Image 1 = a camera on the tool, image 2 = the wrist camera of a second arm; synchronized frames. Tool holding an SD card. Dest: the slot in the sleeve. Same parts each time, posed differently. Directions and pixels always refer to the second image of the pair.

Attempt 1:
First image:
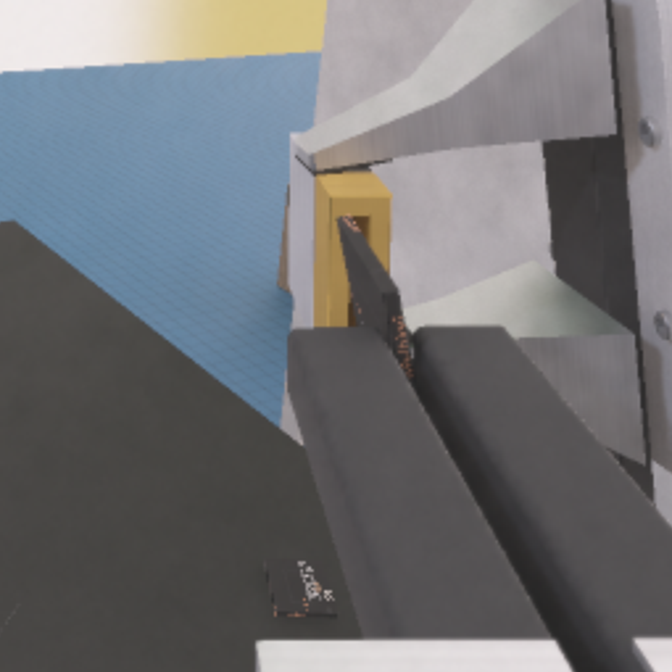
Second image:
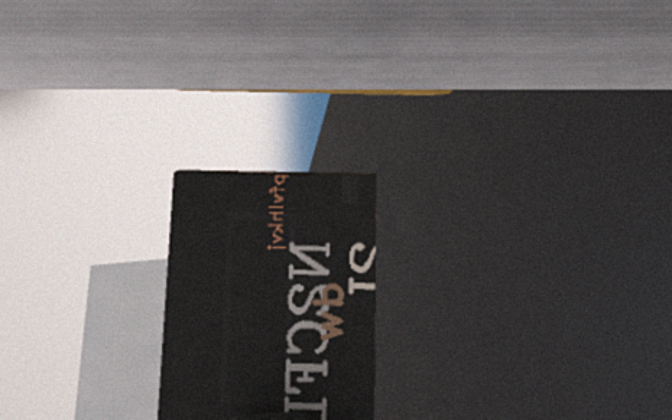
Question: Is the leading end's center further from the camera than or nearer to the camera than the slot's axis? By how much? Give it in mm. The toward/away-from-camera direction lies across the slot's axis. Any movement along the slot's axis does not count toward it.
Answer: Further, 2 mm

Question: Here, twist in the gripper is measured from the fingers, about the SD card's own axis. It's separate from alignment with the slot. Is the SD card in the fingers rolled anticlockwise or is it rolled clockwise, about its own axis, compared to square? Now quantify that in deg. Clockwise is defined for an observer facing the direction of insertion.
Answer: Anticlockwise, 11.5°

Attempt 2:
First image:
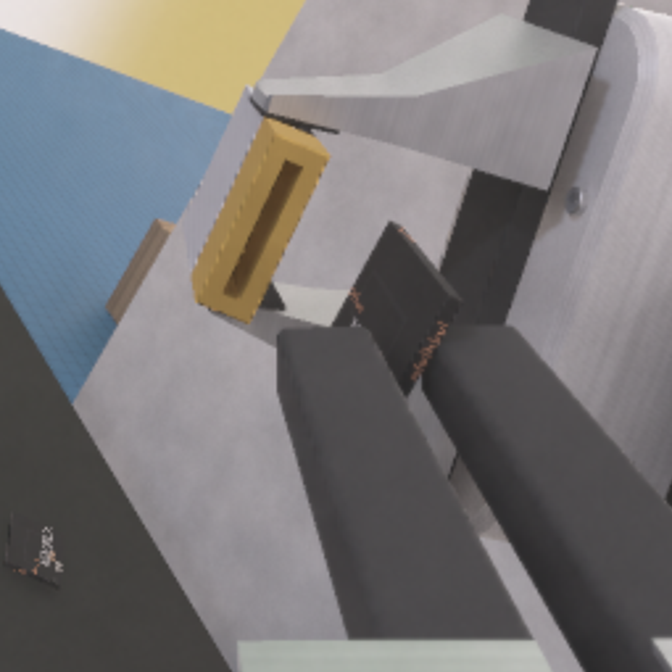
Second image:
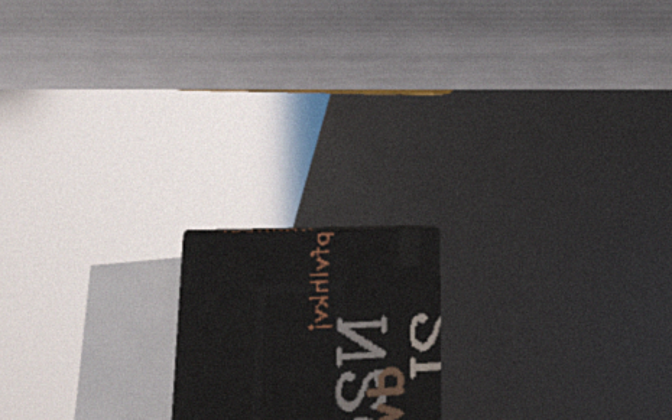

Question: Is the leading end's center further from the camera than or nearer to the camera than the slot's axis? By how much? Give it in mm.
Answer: Nearer, 14 mm

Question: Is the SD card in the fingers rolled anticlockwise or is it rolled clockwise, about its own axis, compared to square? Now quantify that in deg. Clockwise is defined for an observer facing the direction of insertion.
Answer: Clockwise, 26.9°
